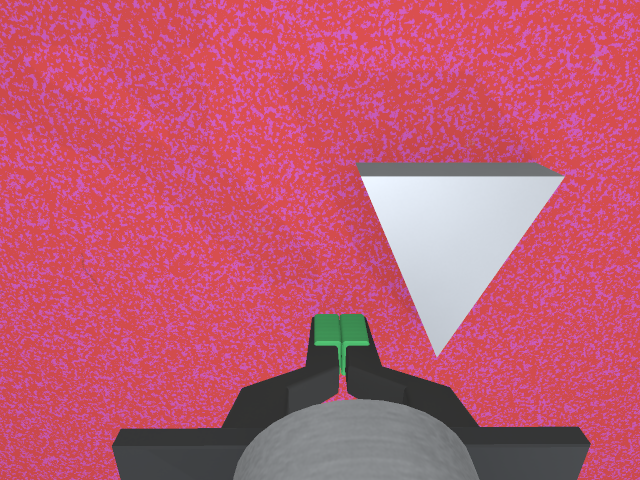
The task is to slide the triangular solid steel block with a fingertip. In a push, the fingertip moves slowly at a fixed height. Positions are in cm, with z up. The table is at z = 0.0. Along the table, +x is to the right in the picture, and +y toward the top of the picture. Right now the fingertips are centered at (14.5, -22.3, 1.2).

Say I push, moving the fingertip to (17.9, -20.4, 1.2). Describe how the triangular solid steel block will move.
It slides, and turns counterclockwise by about 25° (seen from above).

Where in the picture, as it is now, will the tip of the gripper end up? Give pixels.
(434, 286)

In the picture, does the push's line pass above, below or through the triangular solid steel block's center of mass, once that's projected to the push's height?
Below it

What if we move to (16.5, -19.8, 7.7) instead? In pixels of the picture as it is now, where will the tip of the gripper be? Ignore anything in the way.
(453, 416)

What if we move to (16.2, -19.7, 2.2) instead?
(393, 282)

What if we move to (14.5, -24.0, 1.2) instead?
(337, 365)
